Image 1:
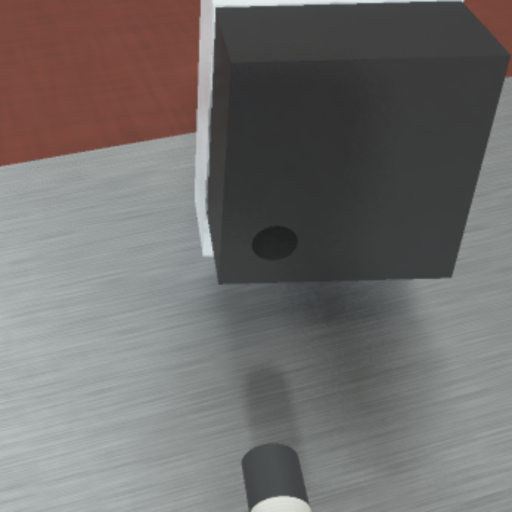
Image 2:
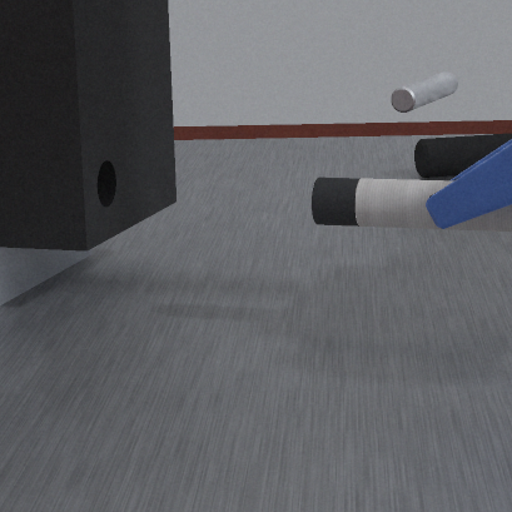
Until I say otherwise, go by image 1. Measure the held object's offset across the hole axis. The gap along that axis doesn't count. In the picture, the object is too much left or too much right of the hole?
Too much left

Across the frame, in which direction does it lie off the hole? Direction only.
left

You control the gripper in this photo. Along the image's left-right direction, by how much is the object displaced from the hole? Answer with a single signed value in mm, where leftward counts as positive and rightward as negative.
+11.0 mm
